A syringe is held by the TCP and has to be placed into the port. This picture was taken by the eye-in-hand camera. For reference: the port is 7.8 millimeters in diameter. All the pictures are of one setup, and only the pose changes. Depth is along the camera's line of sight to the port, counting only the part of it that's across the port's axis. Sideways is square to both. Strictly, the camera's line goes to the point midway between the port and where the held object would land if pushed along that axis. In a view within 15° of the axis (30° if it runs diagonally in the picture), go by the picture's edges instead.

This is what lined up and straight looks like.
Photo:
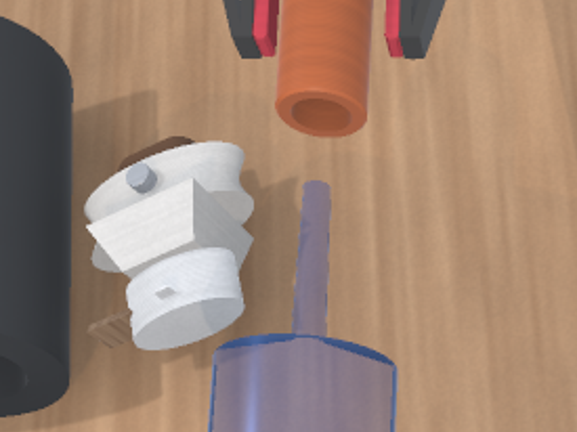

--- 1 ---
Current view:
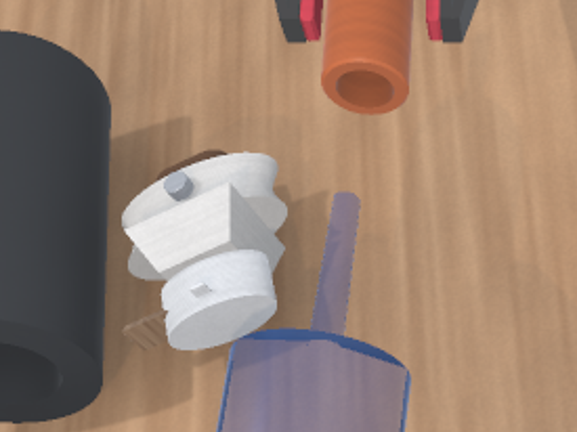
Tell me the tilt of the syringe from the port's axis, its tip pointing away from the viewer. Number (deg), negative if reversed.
-1

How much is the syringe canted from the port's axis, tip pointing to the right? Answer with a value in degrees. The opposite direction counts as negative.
+4

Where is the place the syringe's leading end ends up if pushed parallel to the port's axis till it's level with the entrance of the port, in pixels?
[354, 87]

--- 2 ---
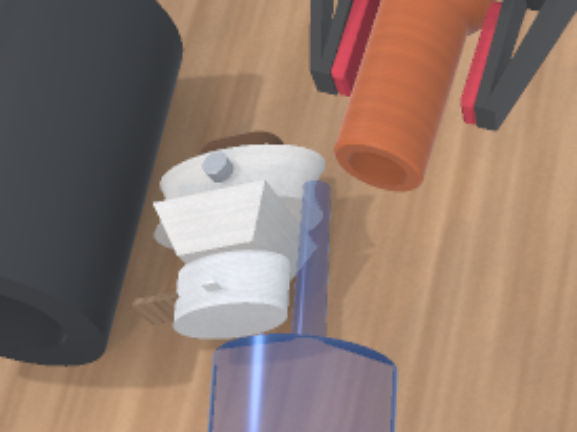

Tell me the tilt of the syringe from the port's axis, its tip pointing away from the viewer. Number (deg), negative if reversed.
+4

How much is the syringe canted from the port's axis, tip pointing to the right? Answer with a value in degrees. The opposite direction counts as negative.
-13

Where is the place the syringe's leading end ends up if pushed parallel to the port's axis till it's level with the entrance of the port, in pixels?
[325, 160]

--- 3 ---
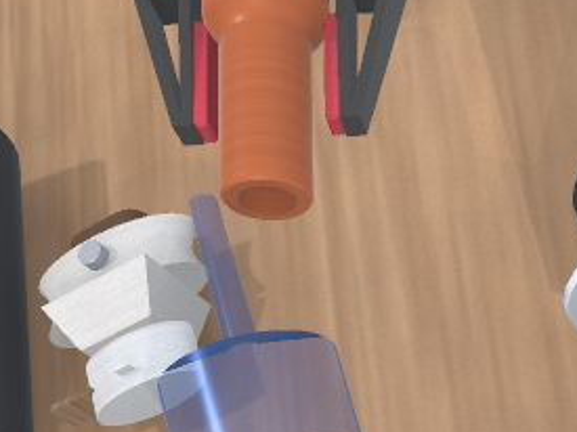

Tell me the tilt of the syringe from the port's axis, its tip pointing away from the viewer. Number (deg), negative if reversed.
+4

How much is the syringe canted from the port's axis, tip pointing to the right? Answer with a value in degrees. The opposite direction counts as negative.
-14

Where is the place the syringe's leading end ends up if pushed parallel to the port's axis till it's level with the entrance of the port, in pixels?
[202, 197]

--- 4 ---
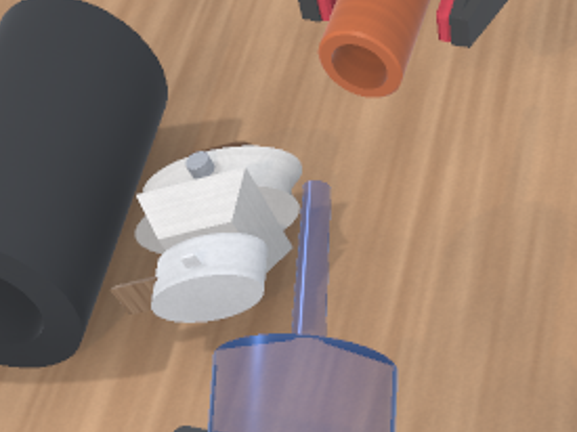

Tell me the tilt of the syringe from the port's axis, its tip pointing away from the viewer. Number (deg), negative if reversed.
-7

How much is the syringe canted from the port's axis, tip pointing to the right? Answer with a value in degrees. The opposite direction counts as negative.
-15

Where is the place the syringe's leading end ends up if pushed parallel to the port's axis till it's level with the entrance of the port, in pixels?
[363, 60]
